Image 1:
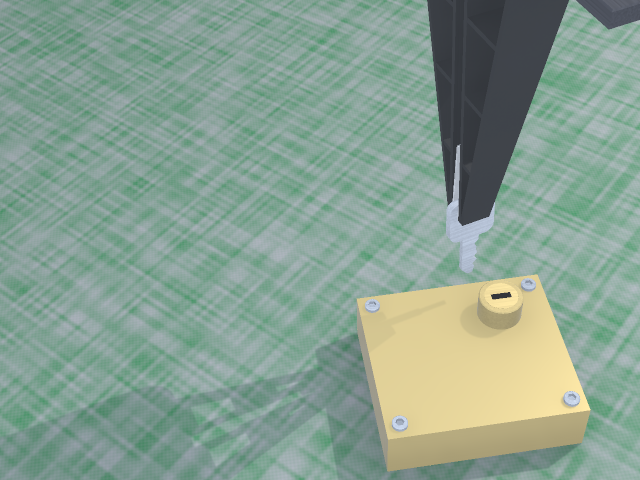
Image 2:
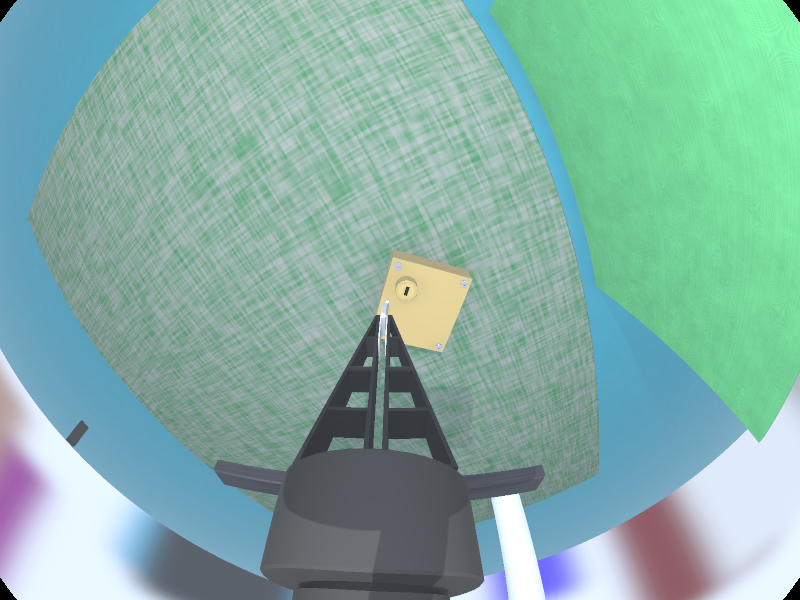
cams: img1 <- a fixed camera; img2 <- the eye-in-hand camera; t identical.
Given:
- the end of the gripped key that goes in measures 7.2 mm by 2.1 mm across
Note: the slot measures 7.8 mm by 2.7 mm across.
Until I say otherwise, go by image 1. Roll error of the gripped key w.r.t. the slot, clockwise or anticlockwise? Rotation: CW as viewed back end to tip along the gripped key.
Anticlockwise
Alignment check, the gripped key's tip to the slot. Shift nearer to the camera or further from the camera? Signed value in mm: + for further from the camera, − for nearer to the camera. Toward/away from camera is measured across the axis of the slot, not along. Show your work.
Image 1: tip at (468, 270), slot at (501, 295)
Image 2: tip at (387, 300), slot at (406, 291)
Let g be the gap along the axis, d the offset away from image 1's camera, and s the offset to the right in image 1
s ≈ -13.9 mm
In image 1 it looks 8.0 mm out along the axis: 0.66 g + 0.75 d + 0.02 s = 8.0
In image 2 it looks 6.1 mm out along the axis: 0.41 g - 0.59 d - 0.69 s = 6.1
Solving: g = 3.3 mm, d = 8.2 mm
Answer: -8.2
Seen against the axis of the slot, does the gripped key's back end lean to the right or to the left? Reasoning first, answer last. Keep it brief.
Tip at (468, 270)
20 mm back along its center line: (469, 234)
If it were straight, that would be at (471, 236)
The difference has a component of 2.2 px to the left
At about 2.63 px/mm, that's 2.2 / 2.63 = 0.8 mm
Its back end leans asin(0.8 / 20) = 2° that way, so its tip points to the right
Answer: Left
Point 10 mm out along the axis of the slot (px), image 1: (503, 278)
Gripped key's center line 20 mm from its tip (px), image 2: (385, 312)
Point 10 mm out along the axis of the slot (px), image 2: (407, 296)
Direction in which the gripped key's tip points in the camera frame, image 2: [0.04, -0.44, 0.89]
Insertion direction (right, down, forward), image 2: [-0.02, -0.43, 0.90]
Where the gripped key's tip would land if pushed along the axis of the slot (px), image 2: (387, 298)
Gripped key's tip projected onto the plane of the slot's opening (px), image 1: (467, 276)
